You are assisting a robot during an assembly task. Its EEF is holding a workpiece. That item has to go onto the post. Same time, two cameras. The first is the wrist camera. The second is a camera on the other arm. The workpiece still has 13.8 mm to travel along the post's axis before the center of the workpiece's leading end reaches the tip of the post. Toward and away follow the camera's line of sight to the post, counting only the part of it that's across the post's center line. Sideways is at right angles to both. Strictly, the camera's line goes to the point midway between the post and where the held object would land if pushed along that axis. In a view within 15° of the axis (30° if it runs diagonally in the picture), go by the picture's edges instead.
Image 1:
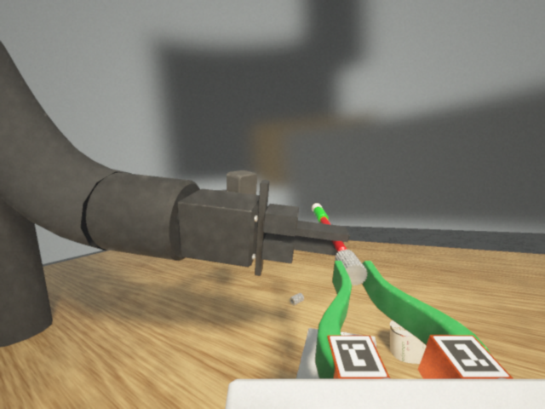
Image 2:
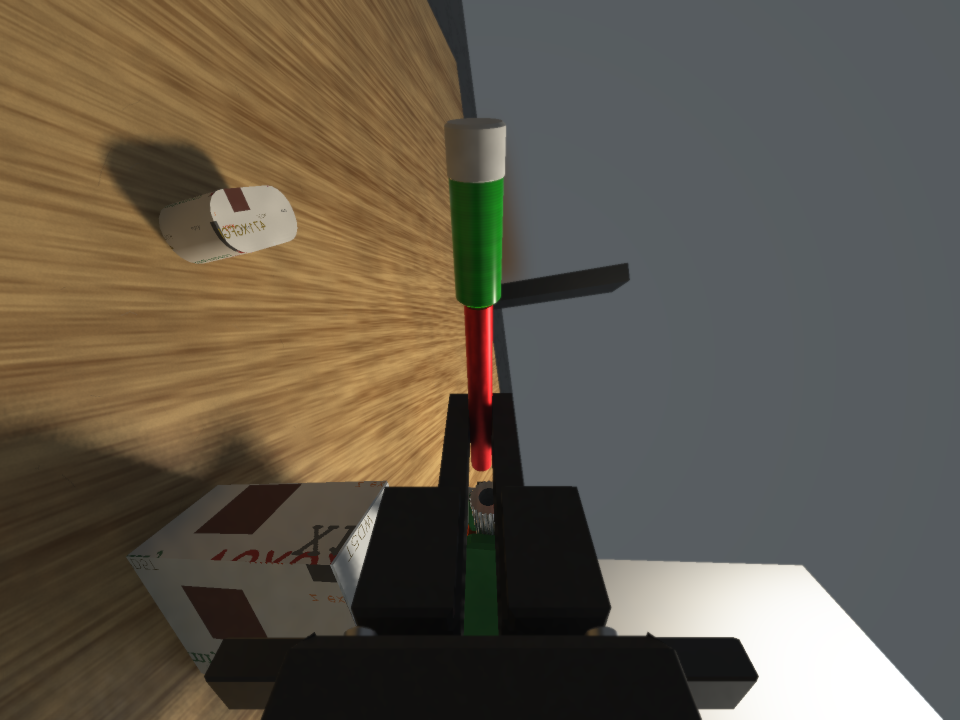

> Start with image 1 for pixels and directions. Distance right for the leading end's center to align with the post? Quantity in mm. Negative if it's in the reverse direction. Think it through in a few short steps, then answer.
Leading end at [344, 258], post at [343, 252]
Gap along the axis ≈ 13.8 mm
Pushed straight on, it lands at [339, 248]
Its miss has a component of 2.1 px left
Scale that way ≈ 1.36 px/mm
Offset = 2.1 / 1.36 = 1.5 mm
Answer: 1.5

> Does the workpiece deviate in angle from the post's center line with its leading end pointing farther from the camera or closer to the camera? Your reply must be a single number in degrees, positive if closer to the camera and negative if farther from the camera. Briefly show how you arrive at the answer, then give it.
Leading end at [344, 258]
20 mm back along its center line: [354, 273]
If it were straight, that would be at [355, 276]
The difference has a component of 3.0 px closer to the camera
At about 1.37 px/mm, that's 3.0 / 1.37 = 2.2 mm
Its rear end leans asin(2.2 / 20) = 6° that way, so its leading end points farther from the camera
Answer: -6

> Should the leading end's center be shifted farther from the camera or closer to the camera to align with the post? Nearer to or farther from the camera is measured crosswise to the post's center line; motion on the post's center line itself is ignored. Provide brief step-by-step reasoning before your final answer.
Image 1: leading end at [344, 258], post at [343, 252]
Image 2: leading end at [488, 496], post at [481, 465]
Let g be the gap along the axis, d the offset away from image 1's camera, and s the offset to the right in image 1
s ≈ -1.5 mm
In image 1 it looks 4.4 mm out along the axis: 0.57 g + 0.82 d + 0.01 s = 4.4
In image 2 it looks 11.1 mm out along the axis: 0.58 g - 0.5 d - 0.65 s = 11.1
Solving: g = 13.8 mm, d = -4.2 mm
Answer: farther
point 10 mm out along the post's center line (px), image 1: [347, 259]
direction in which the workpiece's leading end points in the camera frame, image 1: [0.04, -0.25, 0.97]
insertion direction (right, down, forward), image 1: [-0.01, -0.34, 0.94]
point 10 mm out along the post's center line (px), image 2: [481, 481]
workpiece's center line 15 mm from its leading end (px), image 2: [492, 519]
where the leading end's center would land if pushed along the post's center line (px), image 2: [488, 474]

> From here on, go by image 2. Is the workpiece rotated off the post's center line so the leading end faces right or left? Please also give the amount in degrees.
6° left
